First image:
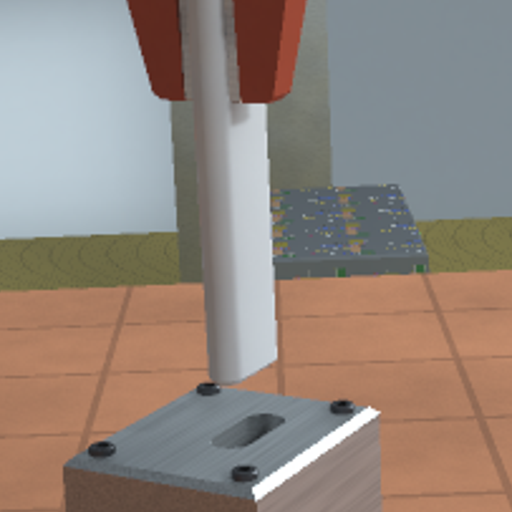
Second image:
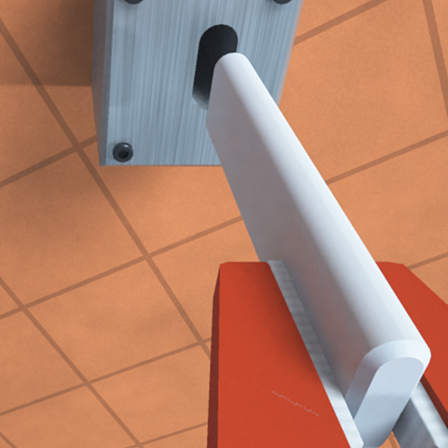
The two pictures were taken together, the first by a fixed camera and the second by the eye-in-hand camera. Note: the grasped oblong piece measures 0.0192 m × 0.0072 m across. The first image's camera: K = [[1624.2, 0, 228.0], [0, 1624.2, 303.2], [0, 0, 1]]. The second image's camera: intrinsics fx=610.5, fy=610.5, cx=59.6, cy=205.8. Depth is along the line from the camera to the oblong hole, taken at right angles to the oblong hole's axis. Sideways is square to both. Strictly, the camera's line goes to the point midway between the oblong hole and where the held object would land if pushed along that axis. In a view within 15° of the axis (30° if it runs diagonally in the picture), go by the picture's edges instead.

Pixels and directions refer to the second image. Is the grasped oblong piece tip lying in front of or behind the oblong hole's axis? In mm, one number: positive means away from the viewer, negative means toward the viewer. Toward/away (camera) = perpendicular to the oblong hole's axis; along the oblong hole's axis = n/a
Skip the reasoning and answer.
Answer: 0.4
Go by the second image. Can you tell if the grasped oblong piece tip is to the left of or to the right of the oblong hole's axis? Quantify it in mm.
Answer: left, 0.2 mm
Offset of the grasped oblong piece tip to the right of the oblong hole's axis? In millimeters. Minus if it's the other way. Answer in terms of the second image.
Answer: -0.2
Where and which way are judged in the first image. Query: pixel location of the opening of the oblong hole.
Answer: (247, 430)
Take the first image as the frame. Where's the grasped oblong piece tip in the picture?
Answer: (243, 372)
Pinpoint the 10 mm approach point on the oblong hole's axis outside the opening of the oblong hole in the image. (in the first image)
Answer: (245, 381)
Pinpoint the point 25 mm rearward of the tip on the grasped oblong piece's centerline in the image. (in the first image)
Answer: (237, 246)
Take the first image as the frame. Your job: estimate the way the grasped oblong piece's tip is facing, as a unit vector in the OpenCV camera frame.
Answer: [0.05, 0.96, 0.26]
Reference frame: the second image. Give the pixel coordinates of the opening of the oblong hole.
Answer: (214, 68)
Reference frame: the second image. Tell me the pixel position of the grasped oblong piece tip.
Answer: (225, 93)
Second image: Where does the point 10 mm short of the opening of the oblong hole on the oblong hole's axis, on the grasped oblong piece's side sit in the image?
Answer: (224, 87)
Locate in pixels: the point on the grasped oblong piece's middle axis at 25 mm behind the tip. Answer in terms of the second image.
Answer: (256, 155)
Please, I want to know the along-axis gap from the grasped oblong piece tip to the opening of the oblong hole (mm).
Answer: 12.0 mm
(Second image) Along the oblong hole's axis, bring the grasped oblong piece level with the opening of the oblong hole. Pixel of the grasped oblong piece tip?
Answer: (214, 70)
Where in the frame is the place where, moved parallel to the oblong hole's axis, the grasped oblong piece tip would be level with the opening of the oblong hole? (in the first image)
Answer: (246, 431)
